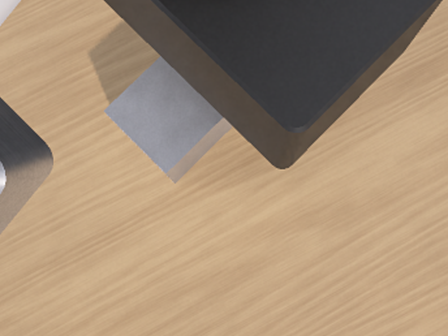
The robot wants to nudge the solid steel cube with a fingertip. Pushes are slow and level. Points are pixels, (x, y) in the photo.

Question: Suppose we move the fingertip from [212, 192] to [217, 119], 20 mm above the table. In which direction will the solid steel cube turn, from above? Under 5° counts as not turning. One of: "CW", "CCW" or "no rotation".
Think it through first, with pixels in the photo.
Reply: In the photo, it goes mostly up.
The center of mass is at [171, 119].
The push's line passes right of the center of mass.
Pushing up, right of the center of mass, turns it counterclockwise.
Answer: CCW
